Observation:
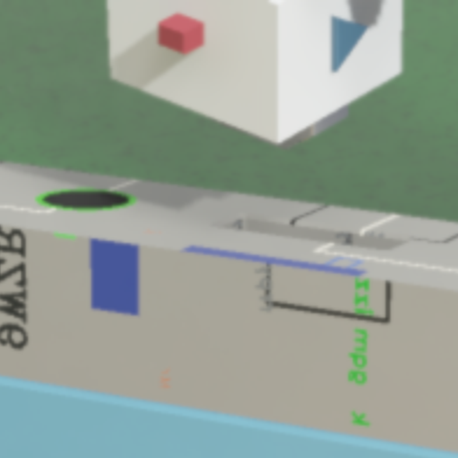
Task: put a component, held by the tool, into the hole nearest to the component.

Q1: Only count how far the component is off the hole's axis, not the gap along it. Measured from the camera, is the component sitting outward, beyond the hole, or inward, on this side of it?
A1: Outward
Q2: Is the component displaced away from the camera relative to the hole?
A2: Yes
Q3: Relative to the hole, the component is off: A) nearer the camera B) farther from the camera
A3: B
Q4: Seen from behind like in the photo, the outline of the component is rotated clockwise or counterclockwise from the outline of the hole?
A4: clockwise
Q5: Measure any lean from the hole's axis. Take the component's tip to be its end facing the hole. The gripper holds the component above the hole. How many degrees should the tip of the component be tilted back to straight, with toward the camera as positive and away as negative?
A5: +17°
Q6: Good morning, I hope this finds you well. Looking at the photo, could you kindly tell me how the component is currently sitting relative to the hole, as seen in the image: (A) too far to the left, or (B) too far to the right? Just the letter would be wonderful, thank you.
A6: A
